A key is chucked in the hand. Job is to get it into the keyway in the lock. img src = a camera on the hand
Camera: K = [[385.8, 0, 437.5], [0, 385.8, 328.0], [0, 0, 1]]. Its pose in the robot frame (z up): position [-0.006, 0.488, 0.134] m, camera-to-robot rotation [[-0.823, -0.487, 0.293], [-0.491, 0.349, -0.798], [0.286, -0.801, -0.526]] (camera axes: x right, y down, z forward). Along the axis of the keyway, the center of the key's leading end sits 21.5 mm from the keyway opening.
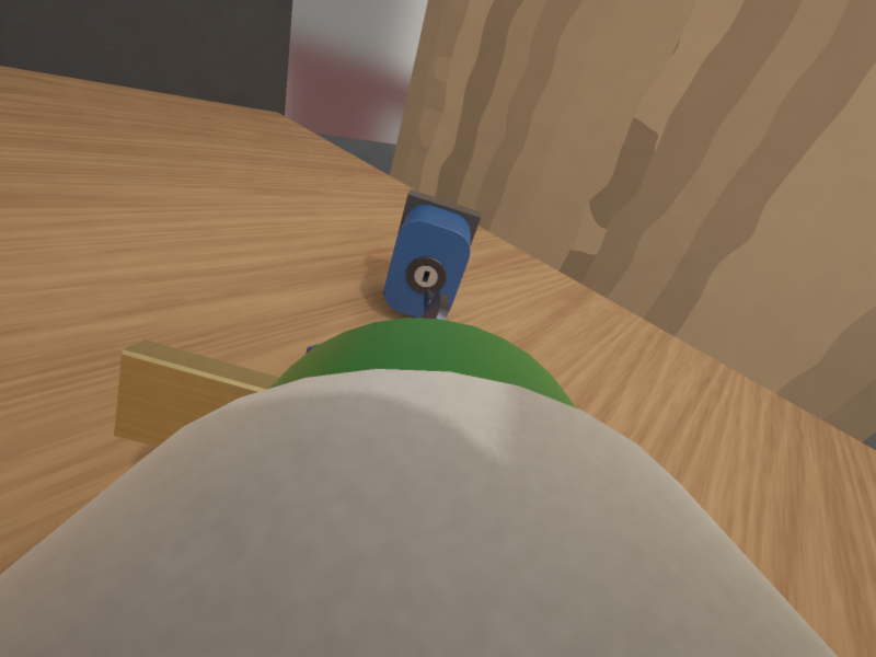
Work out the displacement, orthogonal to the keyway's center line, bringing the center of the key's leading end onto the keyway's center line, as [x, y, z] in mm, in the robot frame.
[2.5, 1.3, -3.1]
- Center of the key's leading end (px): (429, 291)
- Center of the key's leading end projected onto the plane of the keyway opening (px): (432, 273)
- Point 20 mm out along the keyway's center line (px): (422, 293)
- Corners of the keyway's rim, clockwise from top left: (424, 270), (430, 272), (427, 282), (421, 281)
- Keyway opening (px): (426, 276)

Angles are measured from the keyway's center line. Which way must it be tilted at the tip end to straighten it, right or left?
right

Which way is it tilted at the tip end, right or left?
left

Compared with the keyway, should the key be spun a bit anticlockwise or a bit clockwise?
anticlockwise

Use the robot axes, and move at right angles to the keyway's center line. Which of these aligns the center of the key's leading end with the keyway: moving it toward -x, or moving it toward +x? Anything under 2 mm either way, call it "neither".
+x

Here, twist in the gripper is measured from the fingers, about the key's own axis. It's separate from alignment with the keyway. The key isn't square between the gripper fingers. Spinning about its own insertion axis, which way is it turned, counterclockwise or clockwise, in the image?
clockwise

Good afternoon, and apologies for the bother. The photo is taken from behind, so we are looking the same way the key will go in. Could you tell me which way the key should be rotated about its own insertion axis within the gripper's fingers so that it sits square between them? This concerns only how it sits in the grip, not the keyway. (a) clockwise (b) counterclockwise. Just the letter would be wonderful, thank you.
b

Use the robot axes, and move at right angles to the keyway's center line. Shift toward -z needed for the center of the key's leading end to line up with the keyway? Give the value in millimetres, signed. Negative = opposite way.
+3.1
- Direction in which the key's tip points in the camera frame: [-0.03, -0.47, 0.88]
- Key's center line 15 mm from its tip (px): (429, 304)

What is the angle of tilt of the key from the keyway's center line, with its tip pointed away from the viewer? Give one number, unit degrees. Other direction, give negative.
+5

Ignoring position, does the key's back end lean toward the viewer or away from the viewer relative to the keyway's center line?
Toward

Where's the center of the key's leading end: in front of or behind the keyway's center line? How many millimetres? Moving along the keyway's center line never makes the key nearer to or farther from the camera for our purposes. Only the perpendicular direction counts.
2.8 mm in front

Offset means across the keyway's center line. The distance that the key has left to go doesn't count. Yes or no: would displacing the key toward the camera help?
No

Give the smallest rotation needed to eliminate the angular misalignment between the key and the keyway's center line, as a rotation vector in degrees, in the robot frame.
[-5, -3, -4]

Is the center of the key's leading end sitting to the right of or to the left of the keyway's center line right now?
Right
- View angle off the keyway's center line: 25°
